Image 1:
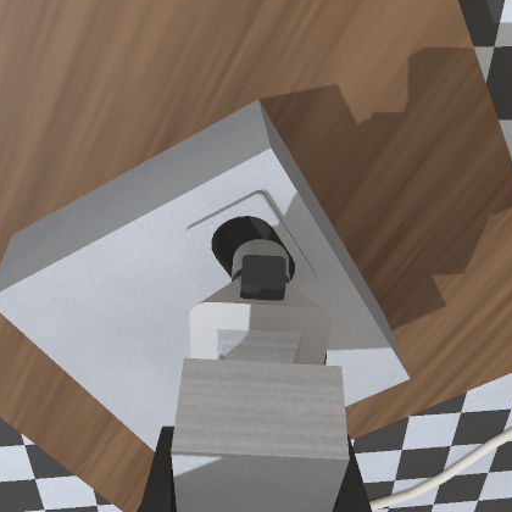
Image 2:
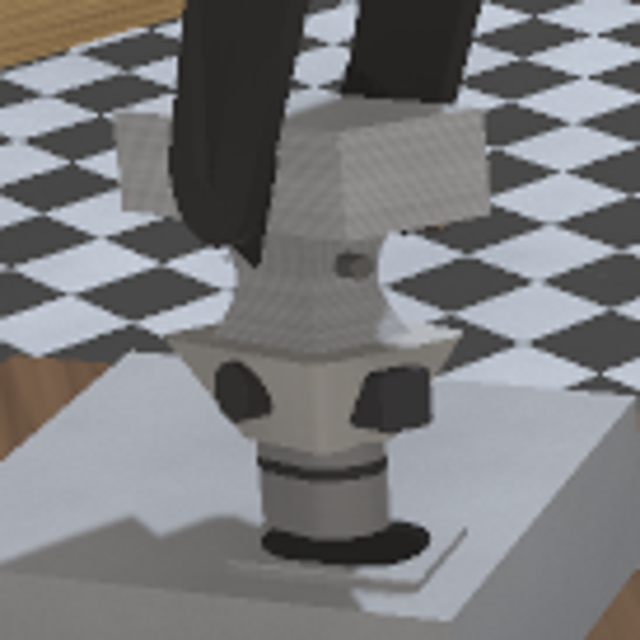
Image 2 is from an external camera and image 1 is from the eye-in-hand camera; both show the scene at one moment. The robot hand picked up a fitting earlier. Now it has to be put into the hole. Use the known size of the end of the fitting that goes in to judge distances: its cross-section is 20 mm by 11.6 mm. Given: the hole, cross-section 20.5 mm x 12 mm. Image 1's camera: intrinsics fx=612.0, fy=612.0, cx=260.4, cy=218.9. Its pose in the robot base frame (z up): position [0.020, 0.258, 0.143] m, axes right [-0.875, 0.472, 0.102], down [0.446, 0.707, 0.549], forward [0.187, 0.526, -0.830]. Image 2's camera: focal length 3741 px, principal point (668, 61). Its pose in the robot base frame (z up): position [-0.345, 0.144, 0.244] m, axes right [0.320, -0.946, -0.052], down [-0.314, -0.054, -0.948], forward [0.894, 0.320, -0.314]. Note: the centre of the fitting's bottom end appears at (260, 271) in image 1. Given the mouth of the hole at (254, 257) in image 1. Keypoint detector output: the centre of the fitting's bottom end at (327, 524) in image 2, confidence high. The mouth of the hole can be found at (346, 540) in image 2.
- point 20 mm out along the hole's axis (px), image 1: (264, 322)
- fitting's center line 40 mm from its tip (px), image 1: (253, 452)
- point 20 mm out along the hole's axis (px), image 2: (333, 394)
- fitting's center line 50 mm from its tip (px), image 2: (294, 133)
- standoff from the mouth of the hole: 1.9 mm
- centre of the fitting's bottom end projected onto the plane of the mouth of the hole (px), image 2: (328, 537)
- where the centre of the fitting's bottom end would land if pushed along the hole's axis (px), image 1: (259, 265)
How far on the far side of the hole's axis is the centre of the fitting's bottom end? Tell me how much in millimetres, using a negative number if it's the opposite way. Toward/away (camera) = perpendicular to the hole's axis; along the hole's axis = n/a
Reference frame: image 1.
+2.4
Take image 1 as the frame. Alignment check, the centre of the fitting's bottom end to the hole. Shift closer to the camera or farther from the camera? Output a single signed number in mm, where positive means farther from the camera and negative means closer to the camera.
-2.4
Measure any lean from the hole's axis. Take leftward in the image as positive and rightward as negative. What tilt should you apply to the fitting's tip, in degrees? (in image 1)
8.3°
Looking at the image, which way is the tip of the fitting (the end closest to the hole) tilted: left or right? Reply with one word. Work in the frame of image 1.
right
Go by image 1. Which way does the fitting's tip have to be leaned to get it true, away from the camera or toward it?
Away
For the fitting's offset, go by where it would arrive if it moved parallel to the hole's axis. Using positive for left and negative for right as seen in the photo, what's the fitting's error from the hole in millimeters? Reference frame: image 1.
-0.8 mm
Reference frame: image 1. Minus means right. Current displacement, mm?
-0.8 mm
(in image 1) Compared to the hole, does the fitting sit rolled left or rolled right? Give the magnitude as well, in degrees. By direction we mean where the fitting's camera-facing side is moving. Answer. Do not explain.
right, 31.2°
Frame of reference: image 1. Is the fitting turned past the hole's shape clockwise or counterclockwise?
clockwise
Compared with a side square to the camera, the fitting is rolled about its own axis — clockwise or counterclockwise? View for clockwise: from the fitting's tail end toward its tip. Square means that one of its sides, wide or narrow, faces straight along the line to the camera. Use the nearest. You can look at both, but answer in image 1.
clockwise
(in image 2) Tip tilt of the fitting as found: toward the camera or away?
As found, the tip is tilted 11.9° toward the camera.
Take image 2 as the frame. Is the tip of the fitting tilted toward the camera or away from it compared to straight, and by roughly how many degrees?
Toward the camera, 11.9°
